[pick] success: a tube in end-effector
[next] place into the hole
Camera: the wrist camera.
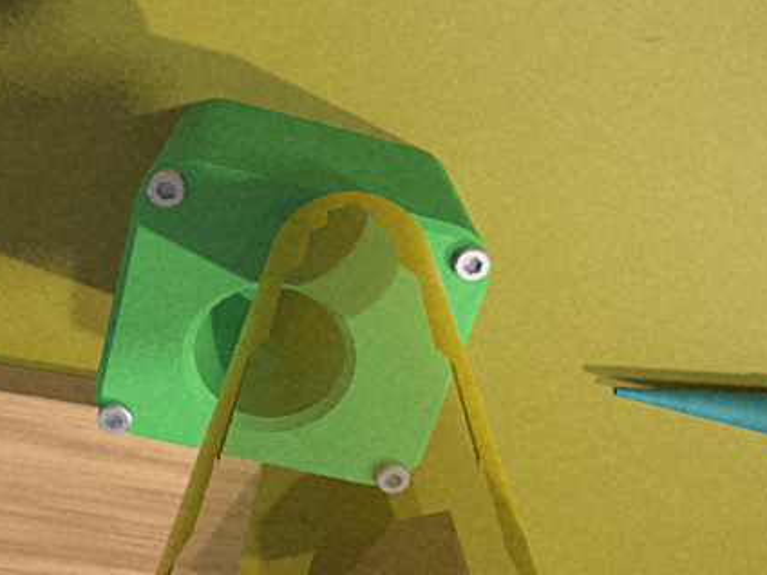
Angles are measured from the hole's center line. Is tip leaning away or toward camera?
away

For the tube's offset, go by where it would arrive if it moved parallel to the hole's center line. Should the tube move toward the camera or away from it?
away

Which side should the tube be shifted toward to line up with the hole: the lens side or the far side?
the far side

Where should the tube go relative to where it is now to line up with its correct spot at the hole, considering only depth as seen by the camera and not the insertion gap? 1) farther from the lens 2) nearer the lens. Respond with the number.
1

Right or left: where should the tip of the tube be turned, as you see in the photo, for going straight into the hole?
left

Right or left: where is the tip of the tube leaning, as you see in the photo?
right

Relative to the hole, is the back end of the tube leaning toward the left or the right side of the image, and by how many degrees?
Toward the left side, 3 degrees

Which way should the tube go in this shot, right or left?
It should go left.
